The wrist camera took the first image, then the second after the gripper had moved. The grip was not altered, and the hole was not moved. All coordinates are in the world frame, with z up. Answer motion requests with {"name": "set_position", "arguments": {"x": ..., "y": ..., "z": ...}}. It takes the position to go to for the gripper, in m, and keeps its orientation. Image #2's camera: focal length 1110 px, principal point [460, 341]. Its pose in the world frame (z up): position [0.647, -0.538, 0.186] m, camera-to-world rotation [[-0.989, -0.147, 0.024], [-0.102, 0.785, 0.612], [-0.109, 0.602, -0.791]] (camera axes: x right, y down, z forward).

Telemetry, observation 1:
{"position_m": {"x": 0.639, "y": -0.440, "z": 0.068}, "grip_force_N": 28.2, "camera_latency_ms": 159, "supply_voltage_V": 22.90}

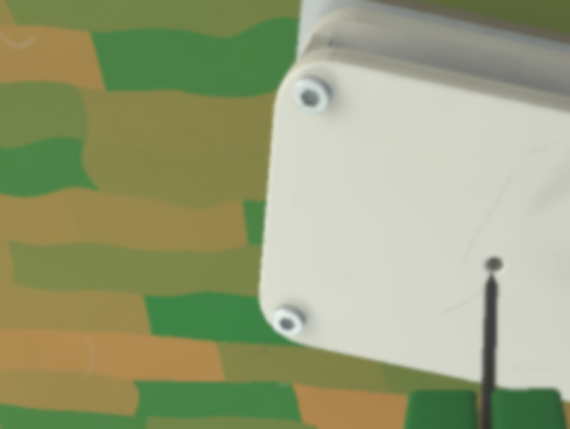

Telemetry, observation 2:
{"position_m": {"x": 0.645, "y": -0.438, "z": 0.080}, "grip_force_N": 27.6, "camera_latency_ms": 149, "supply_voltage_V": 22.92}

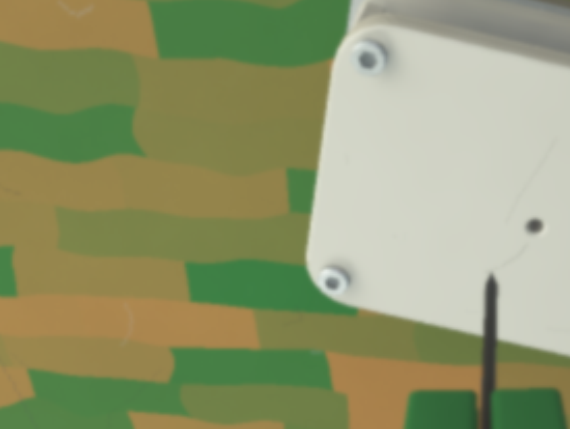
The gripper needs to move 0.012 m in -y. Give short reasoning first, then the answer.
Now at {"x": 0.645, "y": -0.438, "z": 0.080}
Move by {"x": 0.000, "y": -0.012, "z": 0.000}
x: 0.645 + 0.000 = 0.645
y: -0.438 - 0.012 = -0.450
z: 0.080 + 0.000 = 0.080
So: {"name": "set_position", "arguments": {"x": 0.645, "y": -0.450, "z": 0.080}}
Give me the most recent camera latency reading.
149 ms
